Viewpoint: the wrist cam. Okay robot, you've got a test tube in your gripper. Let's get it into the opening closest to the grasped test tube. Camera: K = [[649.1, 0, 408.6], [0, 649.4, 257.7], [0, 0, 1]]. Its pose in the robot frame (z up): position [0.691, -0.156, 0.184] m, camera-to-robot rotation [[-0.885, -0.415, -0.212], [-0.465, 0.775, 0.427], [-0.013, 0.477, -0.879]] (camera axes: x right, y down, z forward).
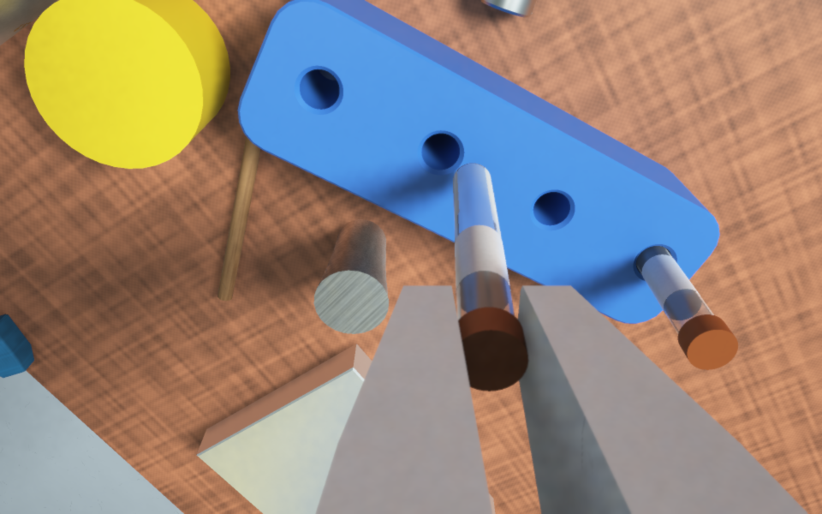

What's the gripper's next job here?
Move the test tube 0.7 cm left and 0.4 cm towards the camera. Then push it straight in.
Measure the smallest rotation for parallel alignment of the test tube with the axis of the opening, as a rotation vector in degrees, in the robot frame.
[1, -2, 0]
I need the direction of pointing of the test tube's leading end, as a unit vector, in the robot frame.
[-0.03, -0.01, -1.00]
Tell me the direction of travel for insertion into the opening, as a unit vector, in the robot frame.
[0.00, 0.00, -1.00]
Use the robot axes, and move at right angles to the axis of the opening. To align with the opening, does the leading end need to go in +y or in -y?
+y
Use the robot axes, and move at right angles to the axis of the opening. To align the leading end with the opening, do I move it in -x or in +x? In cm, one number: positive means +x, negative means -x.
0.8
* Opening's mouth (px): x=440, y=153
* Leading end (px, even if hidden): x=471, y=179
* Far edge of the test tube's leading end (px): x=473, y=195
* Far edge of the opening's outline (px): x=443, y=171
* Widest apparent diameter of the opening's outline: 39 px
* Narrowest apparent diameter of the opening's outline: 37 px
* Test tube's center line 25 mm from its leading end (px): x=476, y=221
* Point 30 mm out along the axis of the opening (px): x=444, y=198
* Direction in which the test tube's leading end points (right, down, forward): [0.05, -0.47, 0.88]
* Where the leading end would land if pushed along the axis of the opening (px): x=468, y=164
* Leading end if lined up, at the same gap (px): x=442, y=167
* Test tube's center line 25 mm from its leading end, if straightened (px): x=480, y=222
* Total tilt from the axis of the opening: 2.0°
